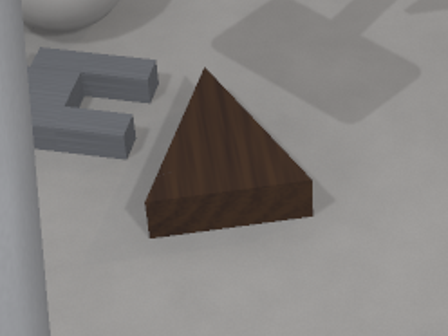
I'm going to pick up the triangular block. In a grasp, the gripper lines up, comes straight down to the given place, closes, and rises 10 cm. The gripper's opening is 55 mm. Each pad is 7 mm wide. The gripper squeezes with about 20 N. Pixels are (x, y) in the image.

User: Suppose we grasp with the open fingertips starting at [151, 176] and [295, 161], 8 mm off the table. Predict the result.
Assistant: It's held firmly, and lifts cleanly.
